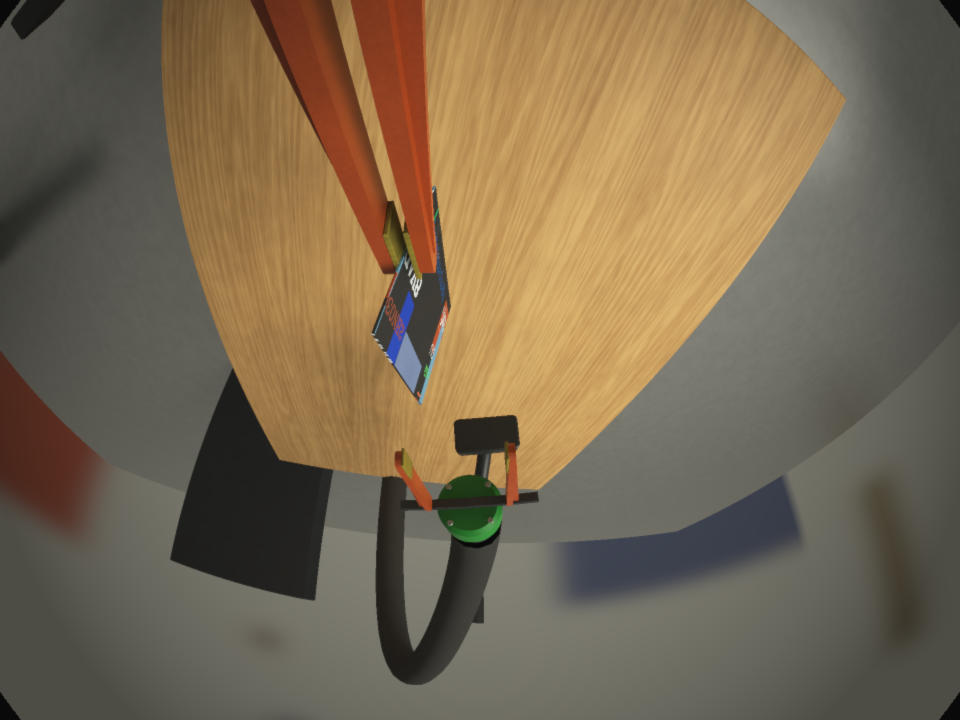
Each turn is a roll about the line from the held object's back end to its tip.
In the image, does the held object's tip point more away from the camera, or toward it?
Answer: Away
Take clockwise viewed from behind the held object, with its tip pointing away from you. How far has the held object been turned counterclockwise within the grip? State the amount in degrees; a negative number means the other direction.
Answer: -14
